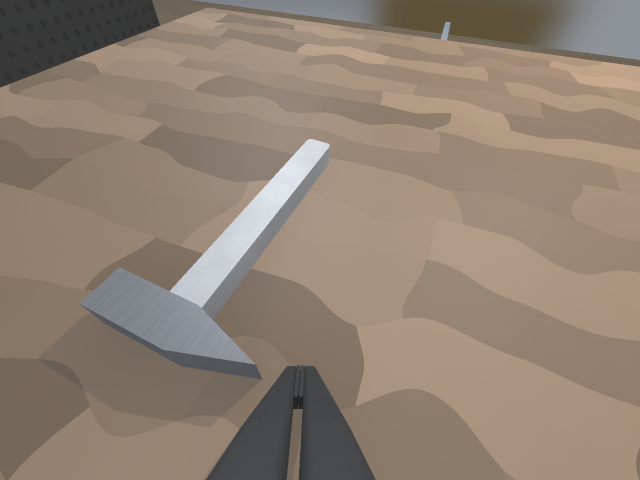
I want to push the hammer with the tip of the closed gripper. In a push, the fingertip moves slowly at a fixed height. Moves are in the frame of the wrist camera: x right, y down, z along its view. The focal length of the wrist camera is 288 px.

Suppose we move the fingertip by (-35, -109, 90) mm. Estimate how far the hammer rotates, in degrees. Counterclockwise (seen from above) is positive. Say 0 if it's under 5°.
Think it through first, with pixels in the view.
The push goes from (300, 370) to (263, 178).
In the view, it goes mostly up.
The center of mass is at (181, 307). Projected to the push's height, it's at (185, 313).
The push's line passes right of the center of mass.
Pushing up, right of the center of mass, turns it counterclockwise.
Answer: 56

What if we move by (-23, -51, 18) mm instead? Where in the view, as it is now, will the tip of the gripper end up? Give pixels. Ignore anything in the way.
(259, 258)

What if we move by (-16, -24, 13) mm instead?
(270, 311)
